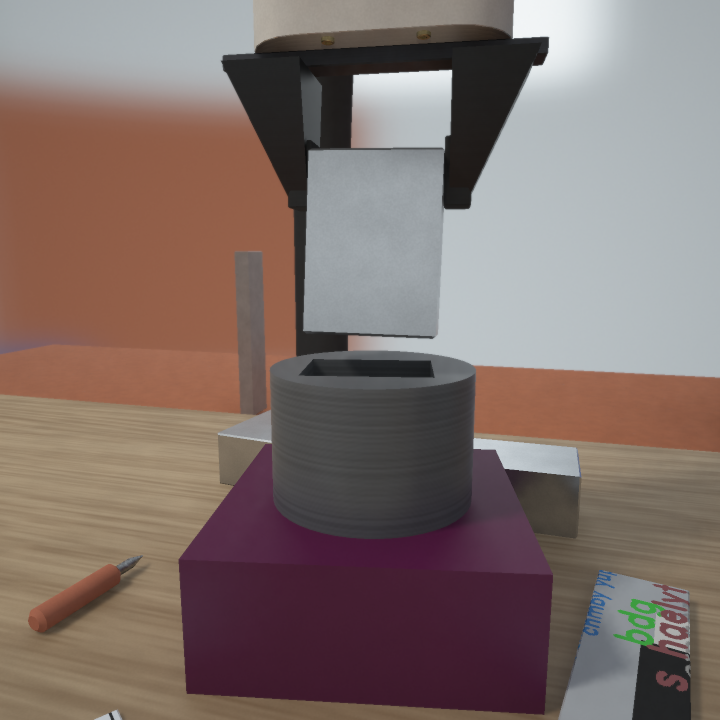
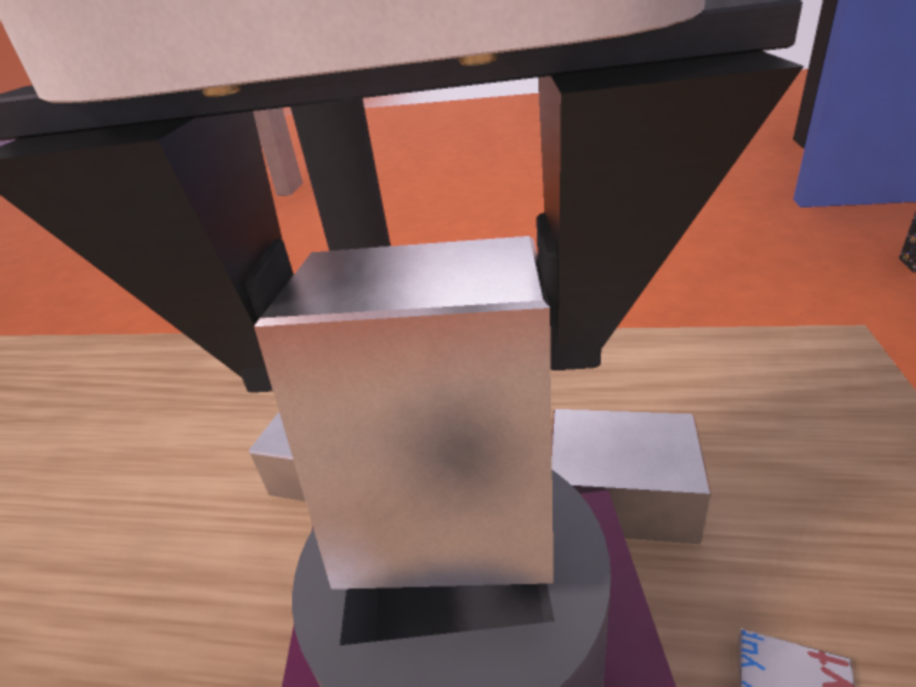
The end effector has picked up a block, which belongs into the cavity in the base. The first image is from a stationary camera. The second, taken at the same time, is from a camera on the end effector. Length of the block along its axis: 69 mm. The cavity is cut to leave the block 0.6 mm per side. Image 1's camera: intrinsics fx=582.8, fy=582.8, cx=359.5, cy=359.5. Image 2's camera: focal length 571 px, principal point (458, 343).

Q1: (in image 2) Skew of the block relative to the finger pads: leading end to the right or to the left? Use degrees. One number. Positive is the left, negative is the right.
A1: 1
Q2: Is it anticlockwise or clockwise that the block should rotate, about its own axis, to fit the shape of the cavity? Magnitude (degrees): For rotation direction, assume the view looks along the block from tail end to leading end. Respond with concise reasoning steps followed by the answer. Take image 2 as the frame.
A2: Across its leading end, its midline runs from (351, 532) to (542, 525)
Matched to the cavity, that would run from (350, 538) to (541, 520)
So it's rolled about 5° clockwise
Final answer: Anticlockwise, 5°
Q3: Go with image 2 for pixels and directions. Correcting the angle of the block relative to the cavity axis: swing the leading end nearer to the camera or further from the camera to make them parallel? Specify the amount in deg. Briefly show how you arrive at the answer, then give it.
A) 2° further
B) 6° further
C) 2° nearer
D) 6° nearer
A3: Leading end at (445, 529)
50 mm back along its center line: (421, 356)
If it were straight, that would be at (414, 371)
The difference has a component of 14.2 px further from the camera
At about 2.88 px/mm, that's 14.2 / 2.88 = 4.9 mm
Its tail end leans asin(4.9 / 50) = 6° that way, so its leading end points nearer to the camera
Final answer: B
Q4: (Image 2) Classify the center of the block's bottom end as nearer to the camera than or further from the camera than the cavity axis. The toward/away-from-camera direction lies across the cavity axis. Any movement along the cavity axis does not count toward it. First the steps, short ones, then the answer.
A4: Image 2: leading end at (445, 529), cavity at (444, 565)
Image 1: leading end at (374, 335), cavity at (368, 367)
Let g be the gap along the axis, d the offset away from image 2's camera, and s the offset to the right in image 2
s ≈ 2.2 mm
In image 2 it looks 8.2 mm out along the axis: 0.57 g + 0.82 d - 0.01 s = 8.2
In image 1 it looks 13.1 mm out along the axis: 0.98 g + 0.19 d + 0.01 s = 13.1
Solving: g = 13.2 mm, d = 0.9 mm
Final answer: Further
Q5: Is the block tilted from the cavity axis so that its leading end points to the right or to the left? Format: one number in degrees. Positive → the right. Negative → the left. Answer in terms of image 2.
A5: -2
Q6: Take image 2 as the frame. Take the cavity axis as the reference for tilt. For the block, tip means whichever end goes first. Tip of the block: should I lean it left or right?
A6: Right.
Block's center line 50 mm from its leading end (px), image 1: (379, 208)
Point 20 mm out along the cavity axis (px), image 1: (369, 318)
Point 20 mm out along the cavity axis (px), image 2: (433, 516)
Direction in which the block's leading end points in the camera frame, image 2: [0.09, 0.87, 0.48]
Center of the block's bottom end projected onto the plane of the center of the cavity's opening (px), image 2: (451, 560)
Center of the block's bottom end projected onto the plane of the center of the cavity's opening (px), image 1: (374, 367)
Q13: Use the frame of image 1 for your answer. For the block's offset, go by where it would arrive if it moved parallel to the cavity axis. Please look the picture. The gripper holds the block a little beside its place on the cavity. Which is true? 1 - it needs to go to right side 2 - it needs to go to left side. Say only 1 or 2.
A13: 2
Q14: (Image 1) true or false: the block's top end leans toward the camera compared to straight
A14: false
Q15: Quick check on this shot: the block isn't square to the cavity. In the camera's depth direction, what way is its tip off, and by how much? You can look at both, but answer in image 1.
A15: Toward the camera, 6°
